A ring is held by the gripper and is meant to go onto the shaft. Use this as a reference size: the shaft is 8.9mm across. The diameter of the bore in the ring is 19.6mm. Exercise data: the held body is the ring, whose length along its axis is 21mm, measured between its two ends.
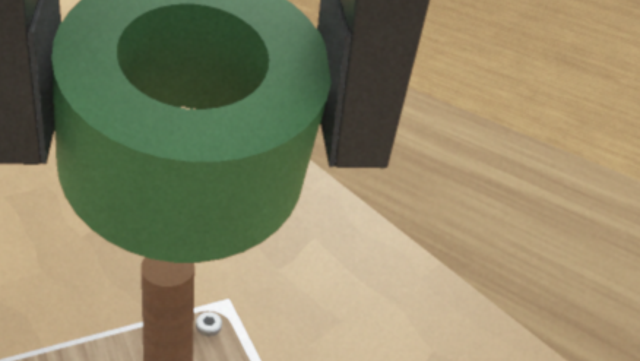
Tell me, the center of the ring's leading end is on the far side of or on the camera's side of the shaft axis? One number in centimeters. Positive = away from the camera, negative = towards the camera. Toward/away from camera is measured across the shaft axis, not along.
-0.5

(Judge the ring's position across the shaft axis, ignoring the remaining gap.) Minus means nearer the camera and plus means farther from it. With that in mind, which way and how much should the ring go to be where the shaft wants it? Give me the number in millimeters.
+5 mm

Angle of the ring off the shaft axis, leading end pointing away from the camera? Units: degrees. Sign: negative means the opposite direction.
+13

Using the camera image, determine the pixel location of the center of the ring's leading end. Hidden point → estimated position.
(181, 157)

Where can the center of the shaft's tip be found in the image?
(167, 266)

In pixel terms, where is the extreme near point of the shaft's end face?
(167, 286)

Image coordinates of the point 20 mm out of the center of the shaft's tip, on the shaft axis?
(167, 170)

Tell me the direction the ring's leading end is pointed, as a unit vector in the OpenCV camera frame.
[-0.09, 0.73, 0.68]

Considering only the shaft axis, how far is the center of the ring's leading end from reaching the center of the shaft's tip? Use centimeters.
2.6 cm

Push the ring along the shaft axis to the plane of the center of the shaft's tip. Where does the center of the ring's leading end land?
(180, 289)
